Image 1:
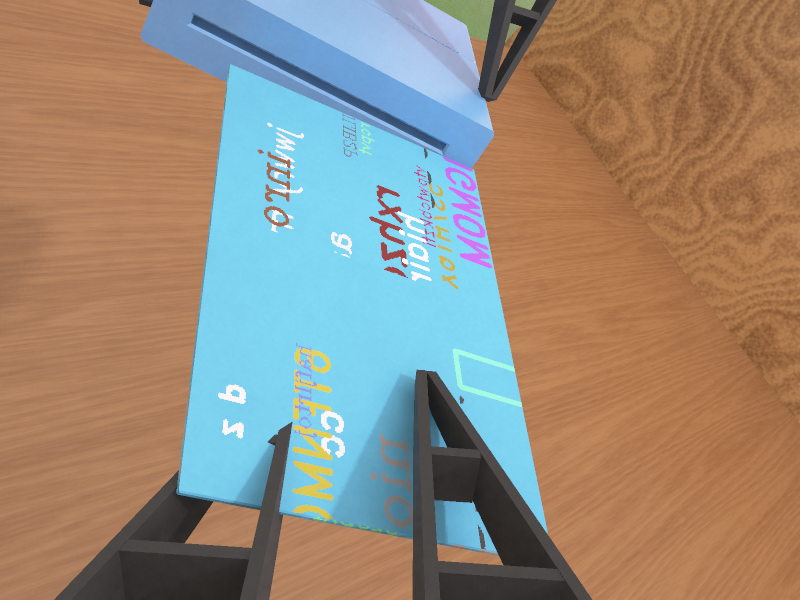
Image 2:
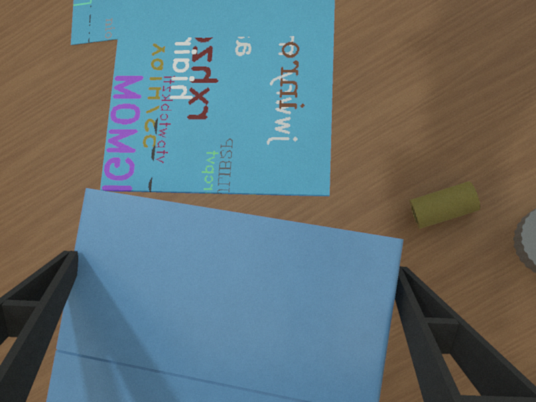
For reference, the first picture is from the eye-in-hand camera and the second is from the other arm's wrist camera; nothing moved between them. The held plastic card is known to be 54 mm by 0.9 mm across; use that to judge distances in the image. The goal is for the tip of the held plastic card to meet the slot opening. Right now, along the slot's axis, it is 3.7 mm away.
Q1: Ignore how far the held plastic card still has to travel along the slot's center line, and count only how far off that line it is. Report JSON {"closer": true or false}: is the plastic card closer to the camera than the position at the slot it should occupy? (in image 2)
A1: {"closer": false}

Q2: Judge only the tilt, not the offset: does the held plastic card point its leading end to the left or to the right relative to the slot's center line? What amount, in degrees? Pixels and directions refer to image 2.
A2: 5.7° right

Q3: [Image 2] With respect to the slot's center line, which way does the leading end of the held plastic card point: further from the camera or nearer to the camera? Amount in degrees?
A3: 9.1° nearer

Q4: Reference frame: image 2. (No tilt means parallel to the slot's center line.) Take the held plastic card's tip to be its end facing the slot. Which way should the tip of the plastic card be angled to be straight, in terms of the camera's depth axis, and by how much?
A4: Away from the camera, 9.1°

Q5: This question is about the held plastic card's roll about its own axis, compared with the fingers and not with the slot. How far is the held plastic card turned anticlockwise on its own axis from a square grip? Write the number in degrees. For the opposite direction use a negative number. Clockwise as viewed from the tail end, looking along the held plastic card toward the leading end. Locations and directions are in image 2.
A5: -25.6

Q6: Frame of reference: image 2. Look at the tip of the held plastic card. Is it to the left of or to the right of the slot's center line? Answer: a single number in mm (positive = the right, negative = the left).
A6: -8.0

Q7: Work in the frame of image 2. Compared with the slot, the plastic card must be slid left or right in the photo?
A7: Right
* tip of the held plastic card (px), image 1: (359, 121)
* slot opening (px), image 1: (325, 88)
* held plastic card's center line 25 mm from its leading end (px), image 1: (365, 207)
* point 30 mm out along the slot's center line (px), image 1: (316, 162)
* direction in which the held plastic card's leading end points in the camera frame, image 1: [-0.07, -0.75, 0.66]
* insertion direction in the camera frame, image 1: [-0.02, -0.62, 0.78]
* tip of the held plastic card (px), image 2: (212, 193)
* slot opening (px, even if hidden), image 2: (244, 214)
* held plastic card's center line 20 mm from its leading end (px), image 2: (218, 112)
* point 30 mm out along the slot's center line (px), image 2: (265, 85)
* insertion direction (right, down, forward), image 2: [-0.16, 0.98, -0.06]
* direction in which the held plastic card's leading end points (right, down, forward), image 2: [-0.05, 0.98, -0.21]
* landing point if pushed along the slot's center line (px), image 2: (209, 209)
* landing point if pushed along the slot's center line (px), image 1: (360, 113)
